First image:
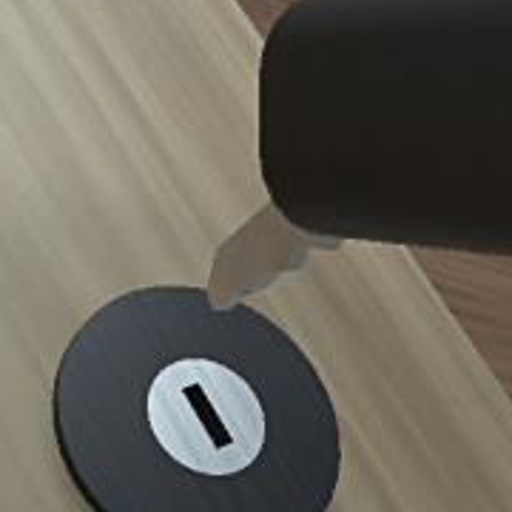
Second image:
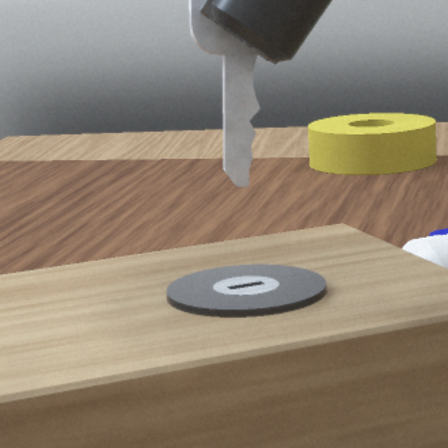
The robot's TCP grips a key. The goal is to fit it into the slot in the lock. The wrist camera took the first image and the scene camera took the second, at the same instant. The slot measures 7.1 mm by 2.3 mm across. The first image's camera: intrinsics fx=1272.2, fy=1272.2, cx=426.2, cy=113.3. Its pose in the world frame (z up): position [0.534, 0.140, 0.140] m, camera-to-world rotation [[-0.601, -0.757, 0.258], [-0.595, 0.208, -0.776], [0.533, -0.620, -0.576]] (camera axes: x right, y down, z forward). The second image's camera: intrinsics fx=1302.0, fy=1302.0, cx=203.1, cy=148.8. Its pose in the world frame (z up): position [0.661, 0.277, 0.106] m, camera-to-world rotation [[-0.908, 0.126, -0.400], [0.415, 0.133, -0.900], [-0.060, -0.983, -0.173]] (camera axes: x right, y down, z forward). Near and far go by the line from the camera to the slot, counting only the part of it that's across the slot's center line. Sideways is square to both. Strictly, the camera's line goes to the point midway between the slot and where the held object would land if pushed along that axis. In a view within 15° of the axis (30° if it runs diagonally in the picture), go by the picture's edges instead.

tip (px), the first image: (217, 299)
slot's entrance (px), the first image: (207, 415)
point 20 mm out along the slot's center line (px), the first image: (303, 308)
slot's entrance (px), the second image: (246, 285)
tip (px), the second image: (242, 186)
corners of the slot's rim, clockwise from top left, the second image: (226, 287), (261, 281), (265, 284), (230, 289)
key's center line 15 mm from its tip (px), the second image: (242, 103)
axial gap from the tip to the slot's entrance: 21.2 mm
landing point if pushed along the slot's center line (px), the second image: (248, 299)
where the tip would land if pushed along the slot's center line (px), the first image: (119, 419)
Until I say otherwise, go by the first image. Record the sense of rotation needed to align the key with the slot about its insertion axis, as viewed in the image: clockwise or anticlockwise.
anticlockwise
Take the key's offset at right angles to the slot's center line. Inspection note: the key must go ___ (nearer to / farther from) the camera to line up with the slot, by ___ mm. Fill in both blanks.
Farther from, 7.0 mm
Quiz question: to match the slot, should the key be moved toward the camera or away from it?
Away from it
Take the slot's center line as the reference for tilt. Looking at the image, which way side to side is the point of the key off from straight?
Left
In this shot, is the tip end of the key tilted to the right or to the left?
It's tilted to the left.
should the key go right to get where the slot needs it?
yes
